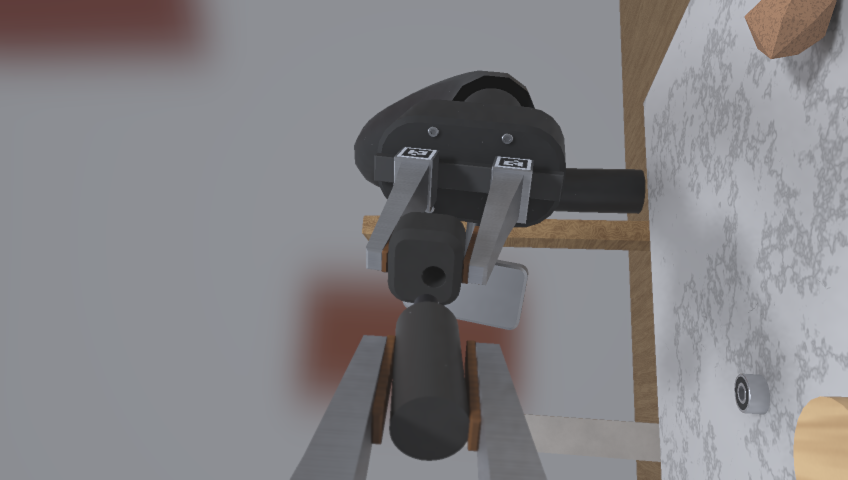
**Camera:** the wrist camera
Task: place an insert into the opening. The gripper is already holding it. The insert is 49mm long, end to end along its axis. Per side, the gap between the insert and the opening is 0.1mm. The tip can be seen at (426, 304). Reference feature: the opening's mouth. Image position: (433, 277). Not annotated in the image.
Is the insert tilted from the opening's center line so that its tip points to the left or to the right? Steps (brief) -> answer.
Tip at (426, 304)
30 mm back along its center line: (428, 370)
If it were straight, that would be at (409, 372)
The difference has a component of 17.3 px to the right
At about 4.4 px/mm, that's 17.3 / 4.4 = 3.9 mm
Its rear end leans asin(3.9 / 30) = 7° that way, so its tip points to the left
Final answer: Left

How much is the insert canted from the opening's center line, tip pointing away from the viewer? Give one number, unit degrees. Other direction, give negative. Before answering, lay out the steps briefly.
Tip at (426, 304)
30 mm back along its center line: (428, 370)
If it were straight, that would be at (409, 372)
The difference has a component of 5.9 px toward the viewer
At about 3.53 px/mm, that's 5.9 / 3.53 = 1.7 mm
Its rear end leans asin(1.7 / 30) = 3° that way, so its tip points away from the viewer
Final answer: 3

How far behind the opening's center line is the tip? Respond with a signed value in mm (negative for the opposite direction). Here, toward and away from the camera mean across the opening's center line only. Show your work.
Tip at (426, 304), opening at (433, 277)
Gap along the axis ≈ 19.3 mm
Pushed straight in, it lands at (434, 272)
Its miss has a component of 4.7 px toward the viewer
Scale that way ≈ 2.86 px/mm
Offset = 4.7 / 2.86 = 1.6 mm
Final answer: -1.6
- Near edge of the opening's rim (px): (436, 266)
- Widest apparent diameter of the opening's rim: 24 px
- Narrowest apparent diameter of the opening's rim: 21 px
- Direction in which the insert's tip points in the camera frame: [-0.01, -0.39, 0.92]
